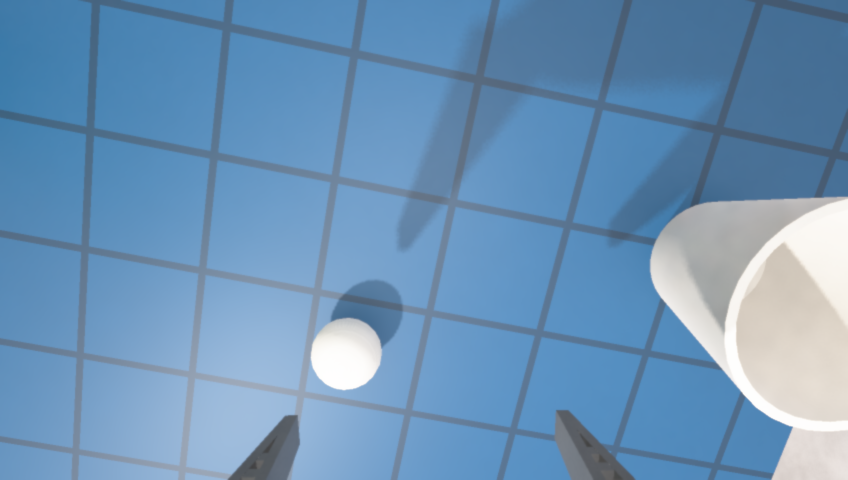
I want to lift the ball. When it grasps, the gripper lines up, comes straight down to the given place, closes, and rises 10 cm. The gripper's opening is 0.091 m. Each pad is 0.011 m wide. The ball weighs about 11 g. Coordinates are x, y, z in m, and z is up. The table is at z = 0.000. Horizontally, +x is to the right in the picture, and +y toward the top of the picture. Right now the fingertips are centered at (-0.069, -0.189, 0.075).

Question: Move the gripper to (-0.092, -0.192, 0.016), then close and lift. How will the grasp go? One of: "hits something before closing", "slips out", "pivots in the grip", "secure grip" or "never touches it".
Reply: secure grip

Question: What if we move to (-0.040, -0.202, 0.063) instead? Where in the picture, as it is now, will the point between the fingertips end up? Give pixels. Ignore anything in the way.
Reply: (502, 438)

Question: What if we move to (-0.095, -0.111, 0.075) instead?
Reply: (347, 211)
